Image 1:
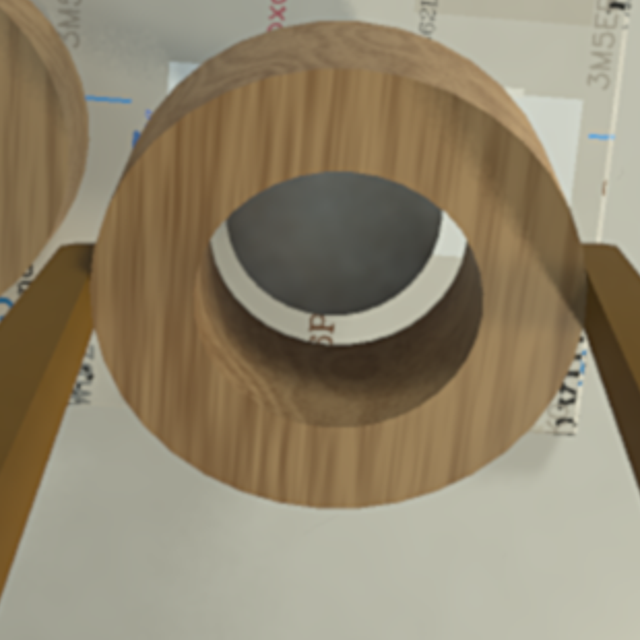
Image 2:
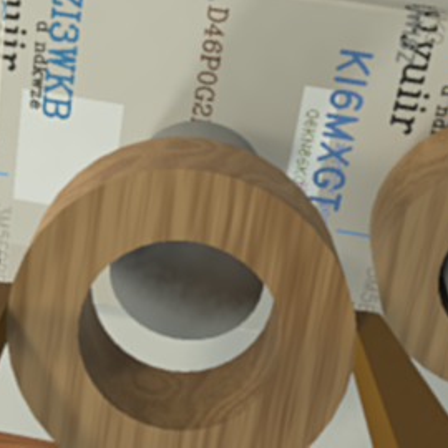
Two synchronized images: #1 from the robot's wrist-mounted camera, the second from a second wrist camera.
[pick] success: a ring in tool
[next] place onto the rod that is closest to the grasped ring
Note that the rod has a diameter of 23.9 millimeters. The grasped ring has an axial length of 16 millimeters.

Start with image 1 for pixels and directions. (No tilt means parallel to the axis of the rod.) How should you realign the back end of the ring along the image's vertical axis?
Tilt it up

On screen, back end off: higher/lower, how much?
Lower, 11°

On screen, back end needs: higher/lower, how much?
Higher, 11°

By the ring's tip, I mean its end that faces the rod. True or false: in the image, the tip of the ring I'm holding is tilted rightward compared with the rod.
True

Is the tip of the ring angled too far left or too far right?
Too far right

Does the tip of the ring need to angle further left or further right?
Further left

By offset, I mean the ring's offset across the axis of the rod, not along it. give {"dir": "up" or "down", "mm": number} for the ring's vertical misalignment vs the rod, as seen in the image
{"dir": "down", "mm": 1.1}

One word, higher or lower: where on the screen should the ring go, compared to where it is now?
higher
